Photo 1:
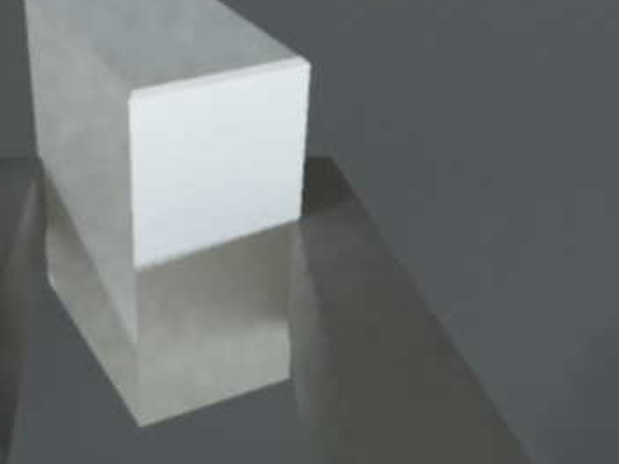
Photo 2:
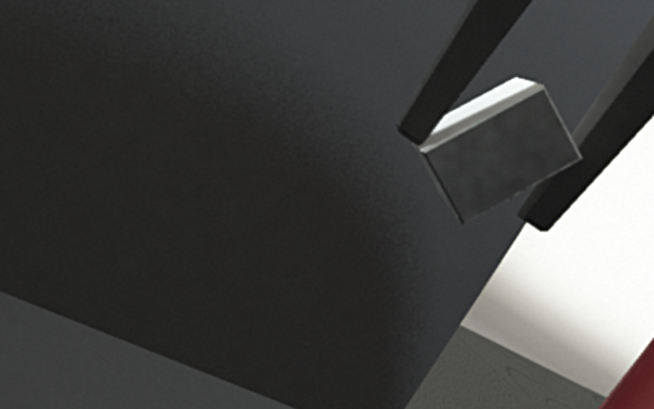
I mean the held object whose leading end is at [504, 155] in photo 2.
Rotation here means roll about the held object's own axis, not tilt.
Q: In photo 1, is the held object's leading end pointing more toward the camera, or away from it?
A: Away

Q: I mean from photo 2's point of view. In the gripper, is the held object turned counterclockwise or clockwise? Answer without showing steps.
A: Clockwise
